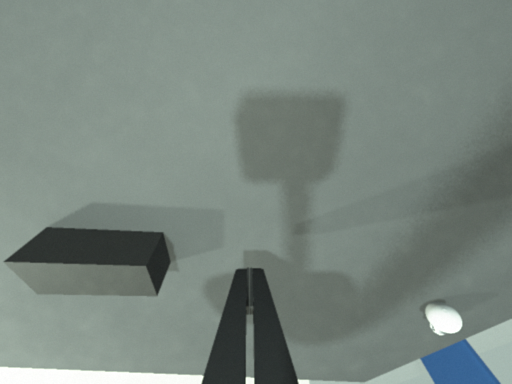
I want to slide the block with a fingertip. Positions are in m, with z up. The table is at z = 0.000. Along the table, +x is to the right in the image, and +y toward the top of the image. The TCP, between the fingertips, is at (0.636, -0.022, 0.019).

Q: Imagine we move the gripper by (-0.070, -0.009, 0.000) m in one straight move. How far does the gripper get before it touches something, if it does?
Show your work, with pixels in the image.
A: Path of the gripper's tip: (249, 271) to (131, 284)
Height above the table: 0.019 m to 0.019 m
After 0.047 m, a finger hits the block at (151, 283).
Answer: About 0.047 m

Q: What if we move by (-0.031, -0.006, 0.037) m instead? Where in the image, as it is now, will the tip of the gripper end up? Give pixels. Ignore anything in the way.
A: (176, 362)

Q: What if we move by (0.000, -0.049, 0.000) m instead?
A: (250, 311)

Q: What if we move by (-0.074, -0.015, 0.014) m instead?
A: (114, 313)
